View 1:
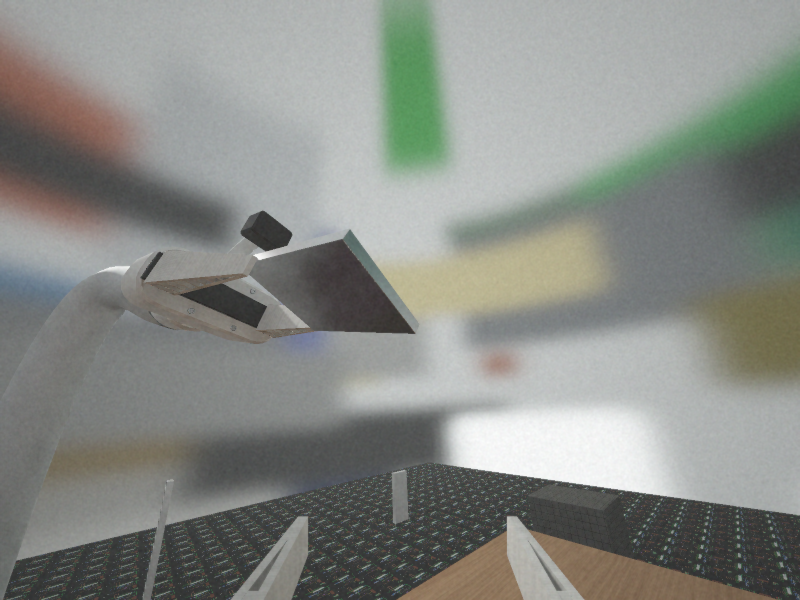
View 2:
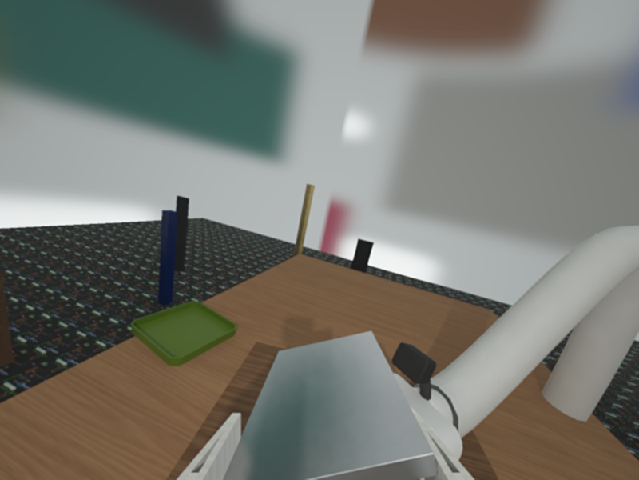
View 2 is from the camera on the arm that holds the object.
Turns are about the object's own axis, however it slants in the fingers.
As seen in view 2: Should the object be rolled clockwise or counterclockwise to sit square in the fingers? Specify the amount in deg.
Clockwise, 13°
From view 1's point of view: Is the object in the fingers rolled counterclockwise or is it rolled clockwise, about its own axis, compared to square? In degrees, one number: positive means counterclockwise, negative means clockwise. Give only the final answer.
-13
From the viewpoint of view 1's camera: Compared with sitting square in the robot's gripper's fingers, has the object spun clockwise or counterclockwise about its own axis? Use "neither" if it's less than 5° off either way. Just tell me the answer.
Clockwise
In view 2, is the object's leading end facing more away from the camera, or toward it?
Away
